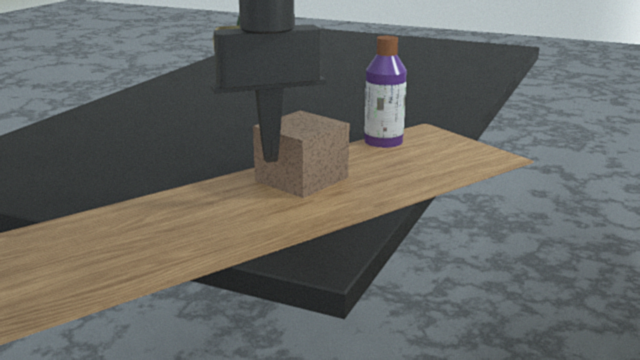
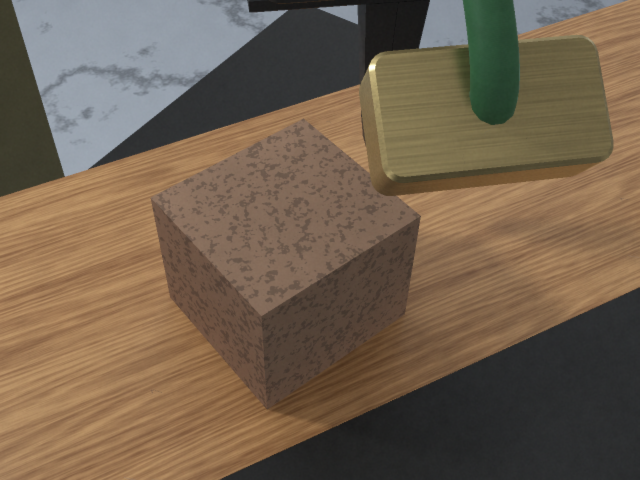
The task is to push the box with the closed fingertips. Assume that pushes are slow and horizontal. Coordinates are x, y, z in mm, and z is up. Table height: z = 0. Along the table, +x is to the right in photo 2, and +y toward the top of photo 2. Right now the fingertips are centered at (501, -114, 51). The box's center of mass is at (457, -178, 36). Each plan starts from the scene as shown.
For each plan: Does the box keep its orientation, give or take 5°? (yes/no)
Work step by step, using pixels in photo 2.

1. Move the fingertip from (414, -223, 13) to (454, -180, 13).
Center of mass: (285, 259)
Path: (188, 369) to (280, 294)
The line of the push goes through the center of mass.
That leaves almost no lever to turn it.
Answer: yes

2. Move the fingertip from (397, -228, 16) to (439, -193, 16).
Center of mass: (285, 259)
Path: (147, 375) to (248, 312)
Looking along the push, its line passes 1 mm right of the center of mass.
That leaves almost no lever to turn it.
Answer: yes
